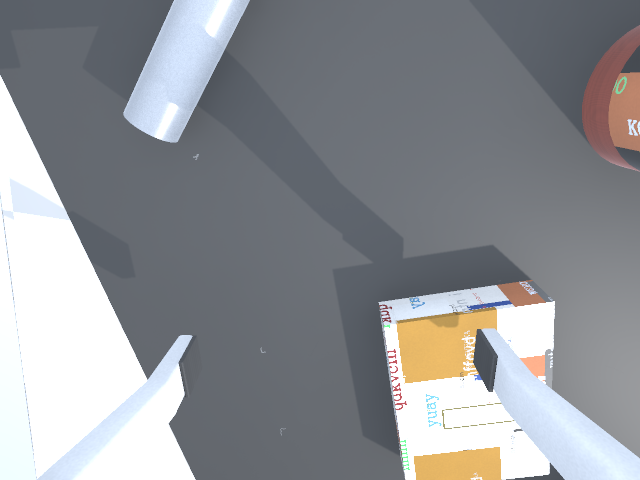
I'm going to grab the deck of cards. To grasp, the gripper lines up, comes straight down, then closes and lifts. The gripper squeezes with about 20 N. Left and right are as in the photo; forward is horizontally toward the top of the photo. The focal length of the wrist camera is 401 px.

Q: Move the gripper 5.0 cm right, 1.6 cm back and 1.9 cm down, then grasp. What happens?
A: It's held firmly, and lifts cleanly.

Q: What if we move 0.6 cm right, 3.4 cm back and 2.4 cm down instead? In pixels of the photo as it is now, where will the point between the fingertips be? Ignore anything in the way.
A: (346, 379)

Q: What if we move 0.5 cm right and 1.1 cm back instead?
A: (349, 373)

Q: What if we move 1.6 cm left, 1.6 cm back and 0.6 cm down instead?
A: (296, 373)

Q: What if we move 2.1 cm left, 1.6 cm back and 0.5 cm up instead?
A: (281, 391)

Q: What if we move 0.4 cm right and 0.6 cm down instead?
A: (347, 339)

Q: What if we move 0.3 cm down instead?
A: (335, 344)

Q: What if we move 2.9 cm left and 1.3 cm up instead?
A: (252, 370)
